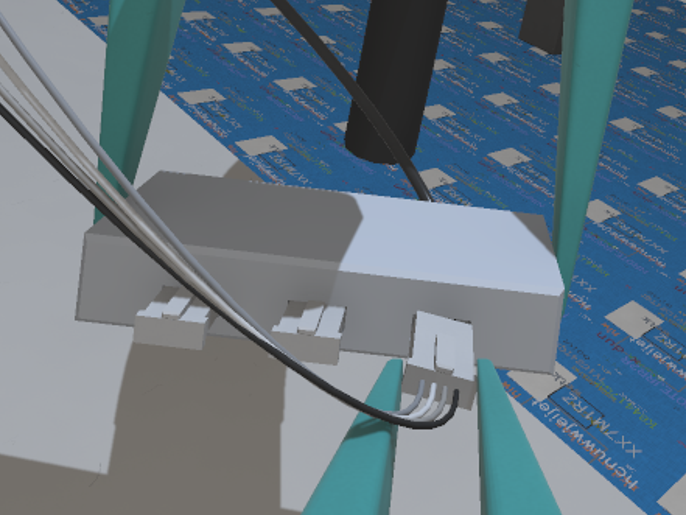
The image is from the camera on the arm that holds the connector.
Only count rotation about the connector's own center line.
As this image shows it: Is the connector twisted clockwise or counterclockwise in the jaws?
clockwise
